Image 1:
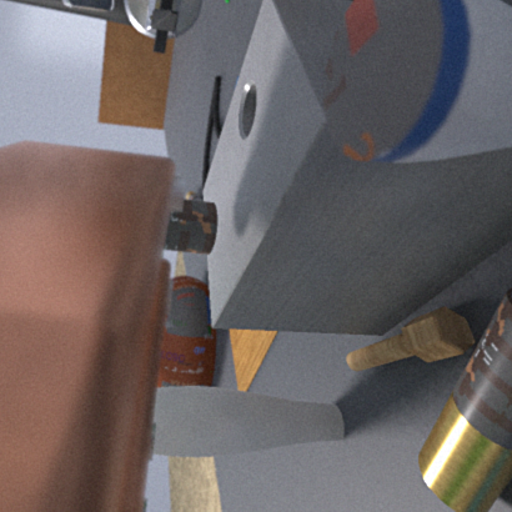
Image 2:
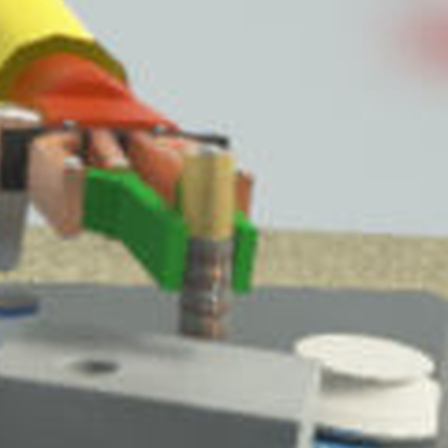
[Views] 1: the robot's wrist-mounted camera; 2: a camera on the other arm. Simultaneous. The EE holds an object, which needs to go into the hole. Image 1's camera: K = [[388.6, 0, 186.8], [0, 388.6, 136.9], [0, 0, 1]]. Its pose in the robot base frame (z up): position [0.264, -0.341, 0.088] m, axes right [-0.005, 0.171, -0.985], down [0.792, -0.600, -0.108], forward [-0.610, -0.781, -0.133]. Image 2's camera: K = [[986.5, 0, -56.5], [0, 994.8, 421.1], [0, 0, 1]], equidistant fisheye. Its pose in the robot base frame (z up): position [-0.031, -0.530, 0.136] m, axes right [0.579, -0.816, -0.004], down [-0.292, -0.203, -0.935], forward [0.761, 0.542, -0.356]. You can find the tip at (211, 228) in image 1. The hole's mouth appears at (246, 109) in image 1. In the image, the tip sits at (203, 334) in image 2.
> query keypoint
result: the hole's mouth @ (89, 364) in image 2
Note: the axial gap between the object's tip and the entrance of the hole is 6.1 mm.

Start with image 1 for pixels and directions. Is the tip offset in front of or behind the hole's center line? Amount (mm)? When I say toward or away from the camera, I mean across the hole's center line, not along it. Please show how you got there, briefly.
Image 1: tip at (211, 228), hole at (246, 109)
Image 2: tip at (203, 334), hole at (89, 364)
Let g be the gap along the axis, d the offset away from image 1's camera, and s the offset downward in image 1
s ≈ 33.8 mm
In image 1 it looks 5.3 mm out along the axis: 0.96 g + 0.27 d - 0.04 s = 5.3
In image 2 it looks 9.9 mm out along the axis: 0.95 g - 0.26 d + 0.15 s = 9.9
Solving: g = 6.0 mm, d = 3.3 mm
Answer: behind, 3.3 mm
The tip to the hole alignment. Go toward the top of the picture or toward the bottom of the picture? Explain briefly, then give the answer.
Tip at (211, 228), hole at (246, 109)
Gap along the axis ≈ 6.1 mm
Pushed straight in, it lands at (232, 229)
Its miss has a component of 120.8 px toward the bottom of the picture
Scale that way ≈ 3.57 px/mm
Offset = 120.8 / 3.57 = 33.8 mm
Answer: up
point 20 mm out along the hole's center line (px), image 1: (176, 101)
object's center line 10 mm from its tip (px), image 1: (176, 224)
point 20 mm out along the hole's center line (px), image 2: (92, 290)
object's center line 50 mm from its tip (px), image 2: (207, 150)
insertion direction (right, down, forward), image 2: [0.00, 0.93, 0.36]
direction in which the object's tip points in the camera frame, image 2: [0.04, 0.93, 0.36]
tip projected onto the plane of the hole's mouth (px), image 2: (201, 355)
